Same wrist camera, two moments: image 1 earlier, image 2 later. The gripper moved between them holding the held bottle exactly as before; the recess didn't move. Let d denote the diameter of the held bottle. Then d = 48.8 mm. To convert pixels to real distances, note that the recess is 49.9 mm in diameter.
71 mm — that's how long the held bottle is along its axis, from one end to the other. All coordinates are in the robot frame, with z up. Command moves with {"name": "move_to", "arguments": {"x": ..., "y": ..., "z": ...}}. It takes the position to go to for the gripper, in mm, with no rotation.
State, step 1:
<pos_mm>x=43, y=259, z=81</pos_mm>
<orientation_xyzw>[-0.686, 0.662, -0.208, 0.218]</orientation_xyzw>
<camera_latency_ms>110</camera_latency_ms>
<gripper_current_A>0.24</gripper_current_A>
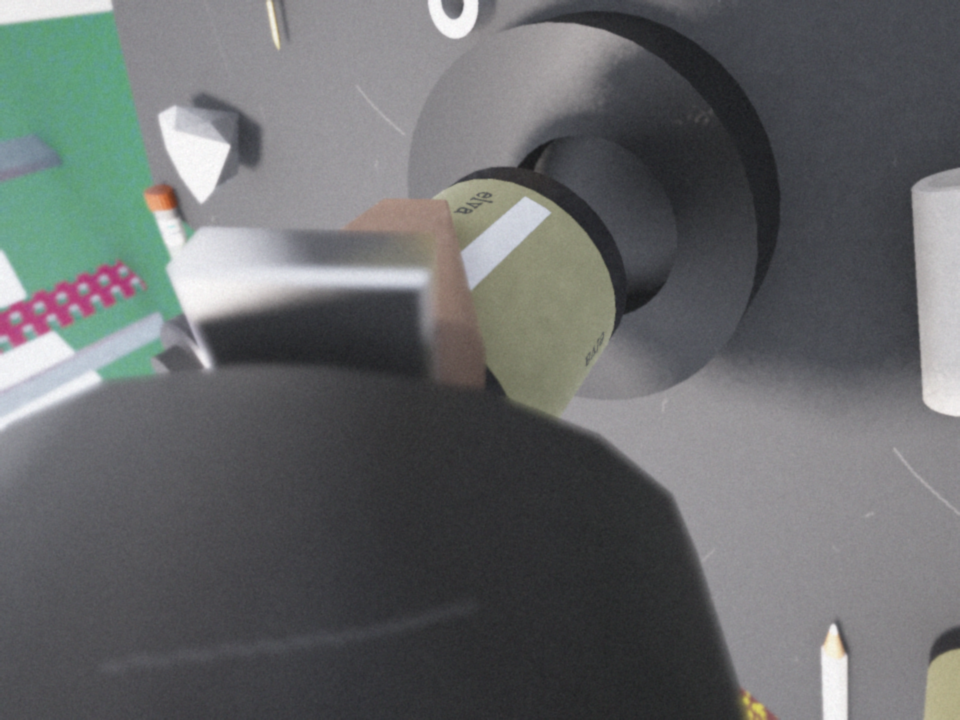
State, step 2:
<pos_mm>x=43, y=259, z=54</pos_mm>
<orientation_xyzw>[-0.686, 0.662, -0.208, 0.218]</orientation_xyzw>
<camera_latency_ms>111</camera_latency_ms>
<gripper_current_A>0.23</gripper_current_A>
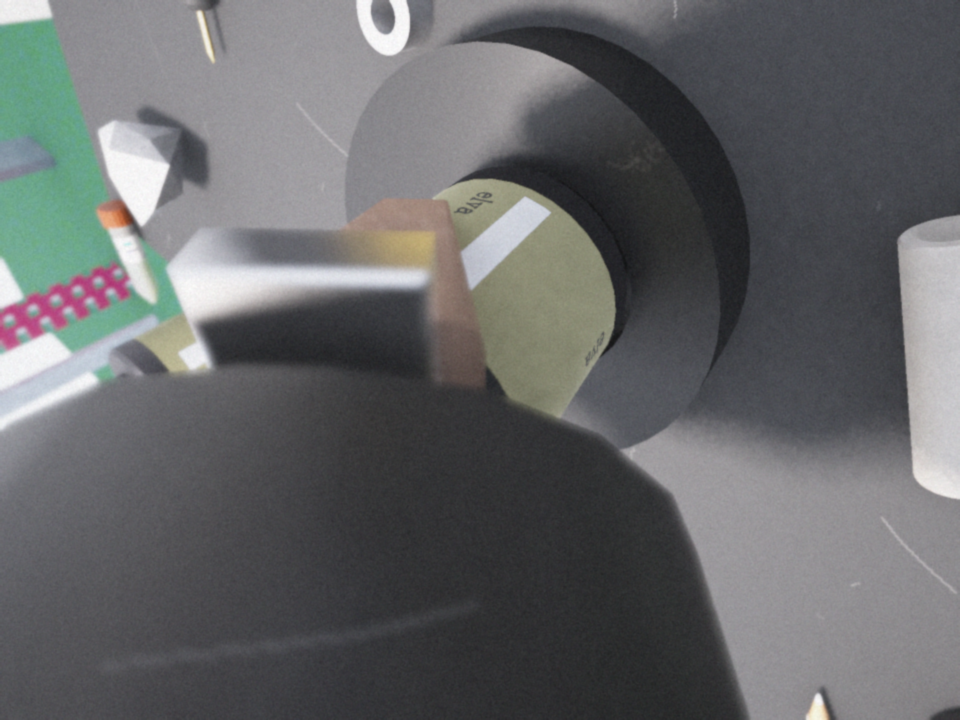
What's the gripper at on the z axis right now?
54 mm
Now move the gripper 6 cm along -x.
{"name": "move_to", "arguments": {"x": -17, "y": 259, "z": 54}}
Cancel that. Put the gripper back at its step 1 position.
{"name": "move_to", "arguments": {"x": 43, "y": 259, "z": 81}}
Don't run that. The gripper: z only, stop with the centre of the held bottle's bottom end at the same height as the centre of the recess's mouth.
{"name": "move_to", "arguments": {"x": 43, "y": 259, "z": 52}}
